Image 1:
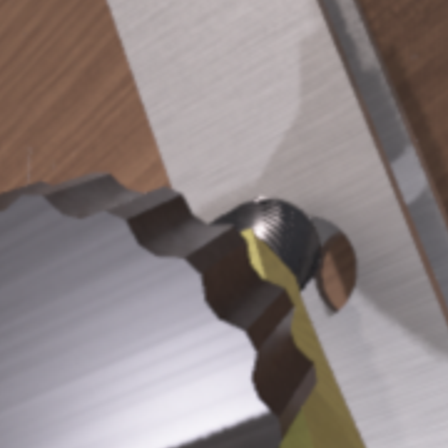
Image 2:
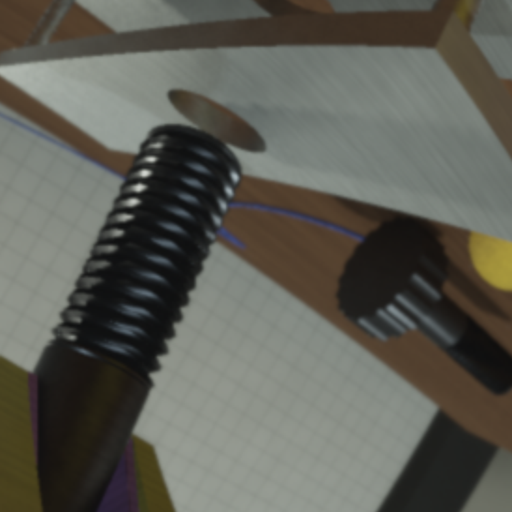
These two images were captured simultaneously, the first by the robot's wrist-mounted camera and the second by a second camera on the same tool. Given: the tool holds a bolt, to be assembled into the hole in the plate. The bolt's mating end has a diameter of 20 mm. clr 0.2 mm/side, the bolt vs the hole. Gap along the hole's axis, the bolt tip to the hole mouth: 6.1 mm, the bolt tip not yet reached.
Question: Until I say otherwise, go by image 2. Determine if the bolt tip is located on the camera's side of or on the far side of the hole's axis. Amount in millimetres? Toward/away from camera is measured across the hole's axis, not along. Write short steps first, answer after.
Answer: Image 2: tip at (194, 154), hole at (216, 121)
Image 1: tip at (270, 247), hole at (305, 269)
Let g be the gap along the axis, d the offset away from image 2's camera, and s the offset to the right in image 2
s ≈ -0.4 mm
In image 2 it looks 7.5 mm out along the axis: 0.96 g + 0.28 d = 7.5
In image 1 it looks 6.7 mm out along the axis: 0.38 g + 0.77 d + 0.51 s = 6.7
Solving: g = 6.1 mm, d = 6.0 mm
Answer: Far side, 6.0 mm
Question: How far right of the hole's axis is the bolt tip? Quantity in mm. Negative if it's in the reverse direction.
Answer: -0.4
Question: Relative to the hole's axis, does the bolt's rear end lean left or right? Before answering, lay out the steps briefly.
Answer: Tip at (194, 154)
50 mm back along its center line: (84, 396)
If it were straight, that would be at (59, 385)
The difference has a component of 26.7 px right
At about 5.67 px/mm, that's 26.7 / 5.67 = 4.7 mm
Its rear end leans asin(4.7 / 50) = 5° that way, so its tip points left
Answer: Right
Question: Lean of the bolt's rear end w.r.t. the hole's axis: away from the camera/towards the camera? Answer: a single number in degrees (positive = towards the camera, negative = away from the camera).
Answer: 17
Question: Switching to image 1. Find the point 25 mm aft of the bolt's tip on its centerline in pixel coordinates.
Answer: (232, 279)
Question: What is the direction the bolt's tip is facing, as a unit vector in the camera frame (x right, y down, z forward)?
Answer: [0.36, -0.23, 0.90]
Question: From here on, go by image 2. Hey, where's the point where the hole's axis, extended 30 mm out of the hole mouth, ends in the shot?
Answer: (133, 263)
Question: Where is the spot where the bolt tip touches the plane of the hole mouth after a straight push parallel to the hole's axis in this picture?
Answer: (210, 128)
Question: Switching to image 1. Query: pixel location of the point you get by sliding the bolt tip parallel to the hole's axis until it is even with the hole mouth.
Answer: (283, 249)
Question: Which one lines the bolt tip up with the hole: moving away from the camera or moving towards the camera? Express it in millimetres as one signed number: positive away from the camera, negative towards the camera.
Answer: -4.8
